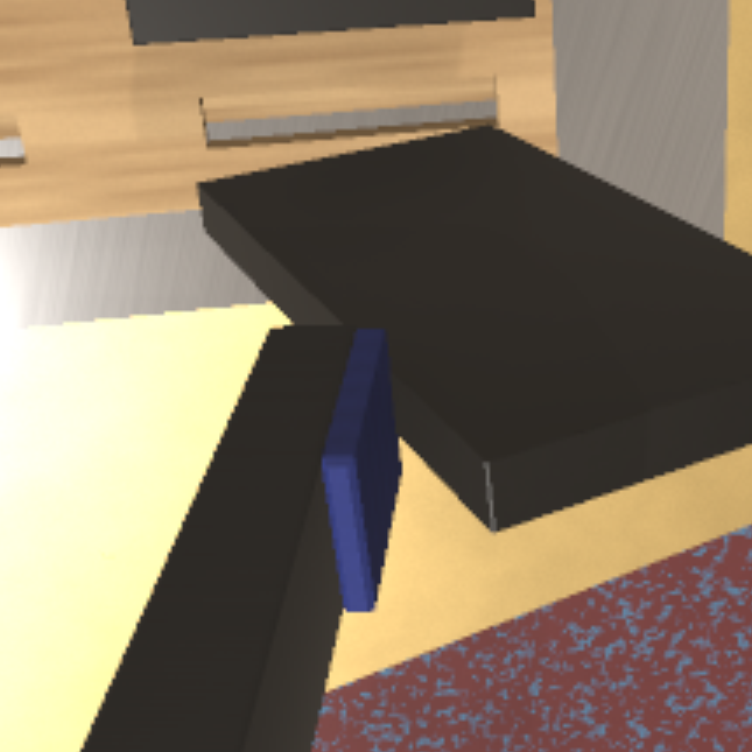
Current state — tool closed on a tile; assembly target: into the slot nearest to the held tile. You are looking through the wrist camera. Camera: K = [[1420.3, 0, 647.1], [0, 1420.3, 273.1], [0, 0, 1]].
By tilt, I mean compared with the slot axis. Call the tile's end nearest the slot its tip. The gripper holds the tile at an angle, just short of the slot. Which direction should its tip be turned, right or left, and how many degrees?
Right, 19 degrees
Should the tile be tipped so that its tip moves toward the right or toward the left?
Its tip should move toward the right.
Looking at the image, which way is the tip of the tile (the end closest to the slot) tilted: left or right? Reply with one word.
left
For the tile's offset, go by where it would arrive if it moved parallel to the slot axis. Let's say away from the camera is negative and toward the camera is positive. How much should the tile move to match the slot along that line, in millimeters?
+1.5 mm
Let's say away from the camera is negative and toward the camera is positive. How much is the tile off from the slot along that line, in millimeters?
-1.5 mm
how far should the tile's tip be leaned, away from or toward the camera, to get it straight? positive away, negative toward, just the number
-8°
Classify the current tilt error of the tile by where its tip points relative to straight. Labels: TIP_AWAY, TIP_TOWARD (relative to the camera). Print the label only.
TIP_AWAY
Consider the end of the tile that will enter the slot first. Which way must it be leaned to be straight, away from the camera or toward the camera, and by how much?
Toward the camera, 8°
